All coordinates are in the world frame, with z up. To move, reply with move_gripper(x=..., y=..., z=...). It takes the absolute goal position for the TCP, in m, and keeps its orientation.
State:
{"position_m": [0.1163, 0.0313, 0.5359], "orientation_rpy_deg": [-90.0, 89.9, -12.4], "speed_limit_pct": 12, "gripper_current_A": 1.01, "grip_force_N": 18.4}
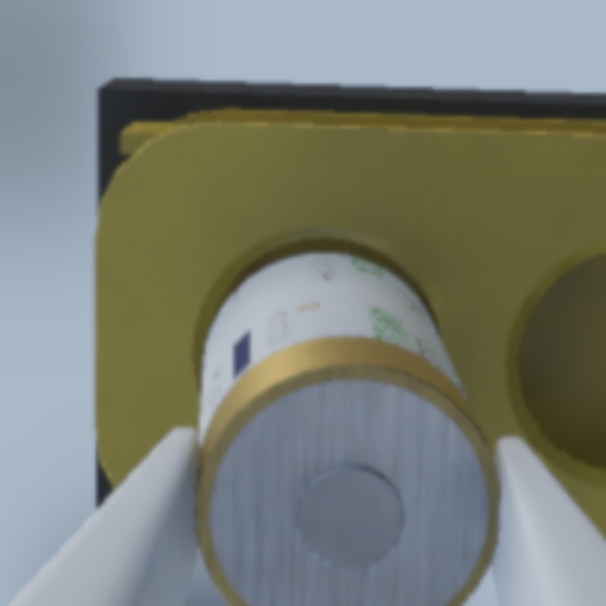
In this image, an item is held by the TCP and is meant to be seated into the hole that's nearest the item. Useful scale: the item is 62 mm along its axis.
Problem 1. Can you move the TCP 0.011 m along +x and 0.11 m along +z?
move_gripper(x=0.1273, y=0.0313, z=0.6459)
